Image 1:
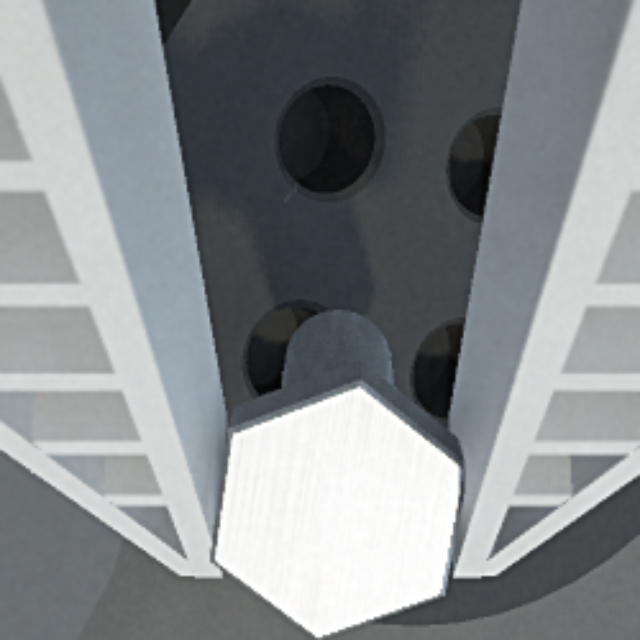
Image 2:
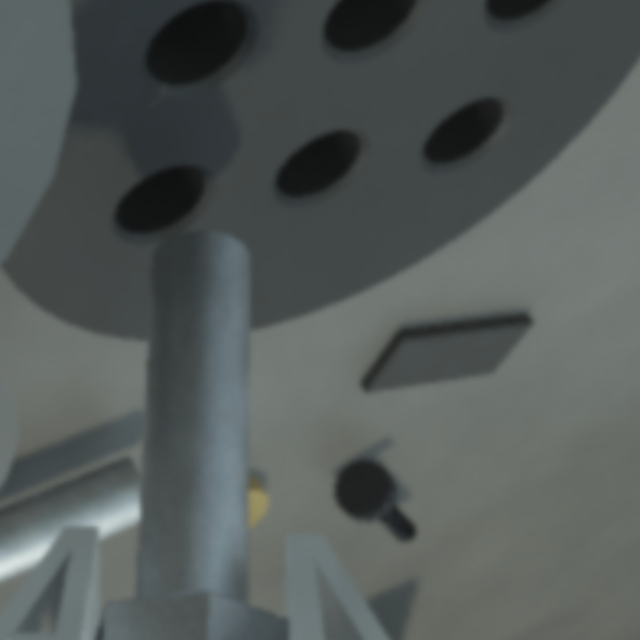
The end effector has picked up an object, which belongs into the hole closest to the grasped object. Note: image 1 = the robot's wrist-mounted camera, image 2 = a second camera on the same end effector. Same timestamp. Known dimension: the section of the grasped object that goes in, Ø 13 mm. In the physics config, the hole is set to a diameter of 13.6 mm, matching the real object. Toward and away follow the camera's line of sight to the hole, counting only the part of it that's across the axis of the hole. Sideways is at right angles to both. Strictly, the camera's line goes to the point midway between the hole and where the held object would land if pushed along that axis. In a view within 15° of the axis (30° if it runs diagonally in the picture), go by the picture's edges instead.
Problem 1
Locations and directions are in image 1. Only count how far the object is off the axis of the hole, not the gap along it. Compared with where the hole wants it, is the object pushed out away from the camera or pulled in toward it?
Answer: Pulled in
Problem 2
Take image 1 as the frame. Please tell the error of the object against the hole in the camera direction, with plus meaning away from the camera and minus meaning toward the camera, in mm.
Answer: -0.8 mm
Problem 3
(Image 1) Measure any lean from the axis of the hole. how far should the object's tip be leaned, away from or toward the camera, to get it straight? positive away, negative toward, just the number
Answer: -23°
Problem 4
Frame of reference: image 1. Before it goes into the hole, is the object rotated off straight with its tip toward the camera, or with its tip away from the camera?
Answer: It's rotated with its tip away from the camera.
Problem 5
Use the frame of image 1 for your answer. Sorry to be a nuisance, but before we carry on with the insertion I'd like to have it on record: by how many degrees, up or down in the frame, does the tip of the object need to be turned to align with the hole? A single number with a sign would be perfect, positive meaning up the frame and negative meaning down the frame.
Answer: -12°
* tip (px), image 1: [338, 361]
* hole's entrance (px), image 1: [297, 359]
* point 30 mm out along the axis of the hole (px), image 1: [405, 411]
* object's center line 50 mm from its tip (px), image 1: [338, 478]
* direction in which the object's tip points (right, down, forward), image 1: [0.00, -0.30, 0.95]
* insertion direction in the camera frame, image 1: [-0.44, -0.27, 0.86]
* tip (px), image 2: [201, 260]
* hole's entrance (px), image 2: [163, 205]
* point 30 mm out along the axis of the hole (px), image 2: [258, 375]
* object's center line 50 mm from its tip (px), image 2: [190, 611]
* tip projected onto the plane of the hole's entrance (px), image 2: [165, 195]
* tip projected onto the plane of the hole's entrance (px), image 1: [298, 343]
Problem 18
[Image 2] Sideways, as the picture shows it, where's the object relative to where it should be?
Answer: Too far right
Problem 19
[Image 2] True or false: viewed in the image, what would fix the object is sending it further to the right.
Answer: False
